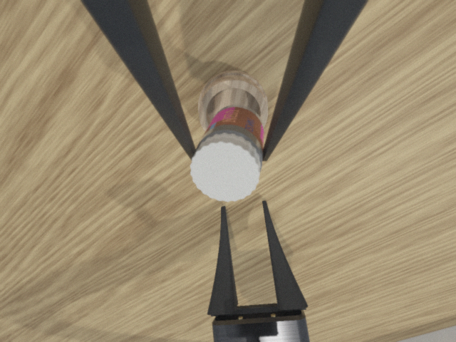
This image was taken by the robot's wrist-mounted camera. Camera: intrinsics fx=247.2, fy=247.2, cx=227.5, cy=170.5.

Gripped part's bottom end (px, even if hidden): [237, 130]
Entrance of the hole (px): [233, 115]
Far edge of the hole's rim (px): [235, 139]
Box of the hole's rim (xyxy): [205, 88, 260, 139]
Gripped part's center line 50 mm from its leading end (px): [228, 160]
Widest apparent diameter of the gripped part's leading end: 48 px
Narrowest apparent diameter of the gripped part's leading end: 45 px
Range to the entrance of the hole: 22.0 cm
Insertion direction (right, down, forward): [0.00, -0.58, 0.82]
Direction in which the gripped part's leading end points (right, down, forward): [0.14, -0.52, 0.84]
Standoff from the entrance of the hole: 23.1 mm
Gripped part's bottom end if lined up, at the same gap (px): [233, 127]
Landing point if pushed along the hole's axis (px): [236, 118]
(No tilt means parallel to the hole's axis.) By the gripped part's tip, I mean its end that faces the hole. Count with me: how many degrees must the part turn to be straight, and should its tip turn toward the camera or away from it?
4 degrees, toward the camera.
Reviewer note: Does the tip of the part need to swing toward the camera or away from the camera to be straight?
The tip needs to swing 4° toward the camera.
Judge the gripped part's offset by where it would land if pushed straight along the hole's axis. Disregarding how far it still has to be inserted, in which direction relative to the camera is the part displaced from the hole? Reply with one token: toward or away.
away
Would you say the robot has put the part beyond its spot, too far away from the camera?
Yes
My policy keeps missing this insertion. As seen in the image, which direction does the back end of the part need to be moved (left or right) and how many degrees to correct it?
Right, 8 degrees
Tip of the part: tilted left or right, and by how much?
Right by 8°
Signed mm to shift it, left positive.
2.5 mm
